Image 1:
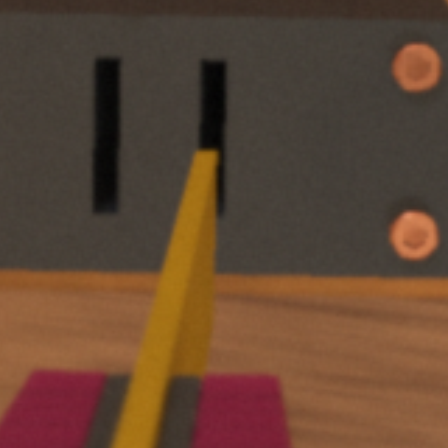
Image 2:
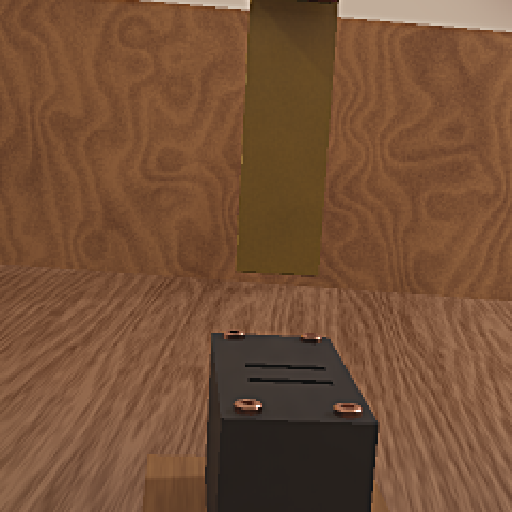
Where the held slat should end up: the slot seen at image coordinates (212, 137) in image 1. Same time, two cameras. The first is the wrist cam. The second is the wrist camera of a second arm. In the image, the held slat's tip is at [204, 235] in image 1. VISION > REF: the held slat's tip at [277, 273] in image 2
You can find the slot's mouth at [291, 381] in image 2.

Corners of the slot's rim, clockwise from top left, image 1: [200, 59], [227, 59], [224, 216], [197, 215]
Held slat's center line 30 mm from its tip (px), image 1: [182, 343]
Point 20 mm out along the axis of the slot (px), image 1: [202, 181]
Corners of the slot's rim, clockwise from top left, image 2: [248, 377], [332, 380], [333, 384], [248, 381]
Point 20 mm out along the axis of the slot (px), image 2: [297, 292]
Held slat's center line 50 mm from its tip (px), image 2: [292, 29]
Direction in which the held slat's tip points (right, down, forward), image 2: [-0.08, 0.96, 0.26]
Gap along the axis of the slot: 23.9 mm
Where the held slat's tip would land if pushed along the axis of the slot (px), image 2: [270, 381]
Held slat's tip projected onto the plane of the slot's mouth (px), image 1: [217, 176]
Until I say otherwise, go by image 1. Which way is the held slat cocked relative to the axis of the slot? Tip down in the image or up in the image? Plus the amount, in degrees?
0 deg
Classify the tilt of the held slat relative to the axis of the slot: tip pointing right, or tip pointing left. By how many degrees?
0 deg
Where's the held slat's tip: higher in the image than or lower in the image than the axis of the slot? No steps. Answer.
Lower
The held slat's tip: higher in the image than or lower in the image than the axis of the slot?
Lower
